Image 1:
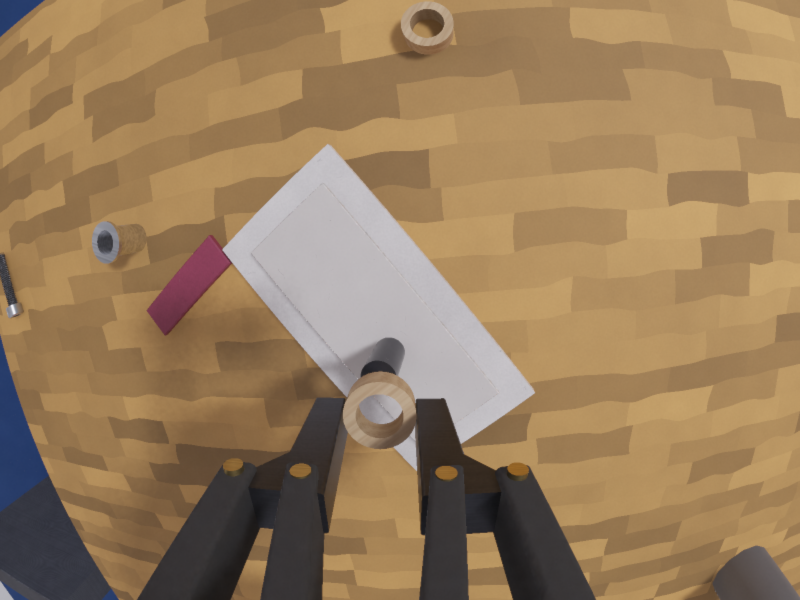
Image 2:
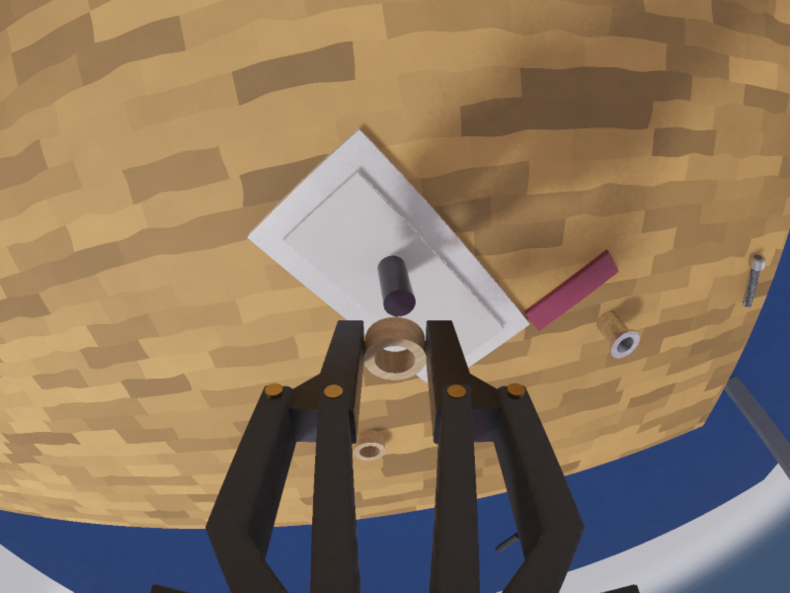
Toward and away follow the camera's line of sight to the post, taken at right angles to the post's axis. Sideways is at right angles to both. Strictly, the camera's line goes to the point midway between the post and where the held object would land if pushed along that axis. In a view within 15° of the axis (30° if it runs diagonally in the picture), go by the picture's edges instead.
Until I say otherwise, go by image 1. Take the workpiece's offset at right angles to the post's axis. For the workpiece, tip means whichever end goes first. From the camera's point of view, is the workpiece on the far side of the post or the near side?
The near side
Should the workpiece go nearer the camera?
No
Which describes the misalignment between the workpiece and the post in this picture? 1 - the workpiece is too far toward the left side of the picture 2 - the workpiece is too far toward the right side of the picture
2
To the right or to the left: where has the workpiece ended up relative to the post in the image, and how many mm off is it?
To the right, 3.8 mm
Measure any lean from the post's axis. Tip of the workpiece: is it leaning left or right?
Left.
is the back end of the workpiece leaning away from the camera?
no
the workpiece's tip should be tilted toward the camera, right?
yes
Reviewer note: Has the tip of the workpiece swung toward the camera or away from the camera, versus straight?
The tip has swung 7° away from the camera.
